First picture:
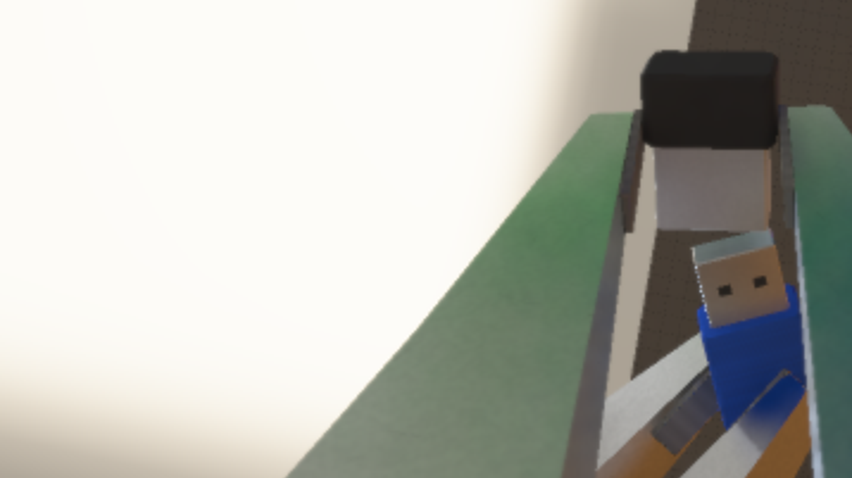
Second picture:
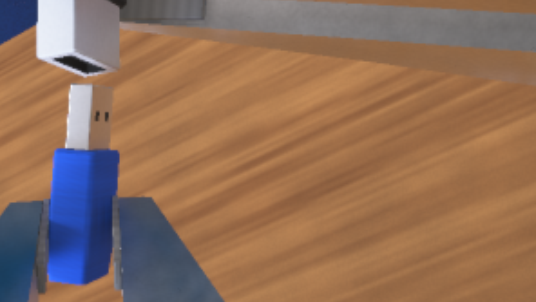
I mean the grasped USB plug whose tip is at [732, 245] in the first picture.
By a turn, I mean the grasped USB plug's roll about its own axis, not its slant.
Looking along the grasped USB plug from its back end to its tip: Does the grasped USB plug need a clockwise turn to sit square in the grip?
Yes
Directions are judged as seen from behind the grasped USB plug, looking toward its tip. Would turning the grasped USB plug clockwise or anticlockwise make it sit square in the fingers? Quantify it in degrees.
19° clockwise
